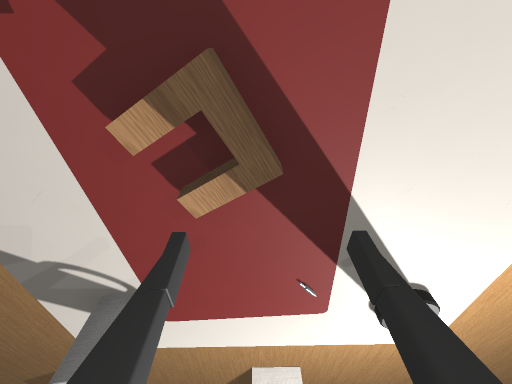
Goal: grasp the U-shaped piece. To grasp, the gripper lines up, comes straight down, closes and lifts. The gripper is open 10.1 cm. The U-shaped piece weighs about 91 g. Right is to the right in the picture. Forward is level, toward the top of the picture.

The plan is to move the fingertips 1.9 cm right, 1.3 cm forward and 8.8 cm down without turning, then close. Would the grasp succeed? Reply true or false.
false
